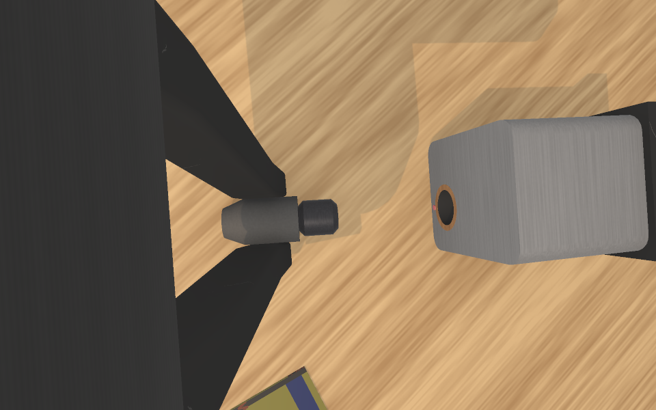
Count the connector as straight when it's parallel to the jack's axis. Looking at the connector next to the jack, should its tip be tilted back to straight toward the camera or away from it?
Its tip should be tilted back away from the camera.

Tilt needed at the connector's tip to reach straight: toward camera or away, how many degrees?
Away, 8°
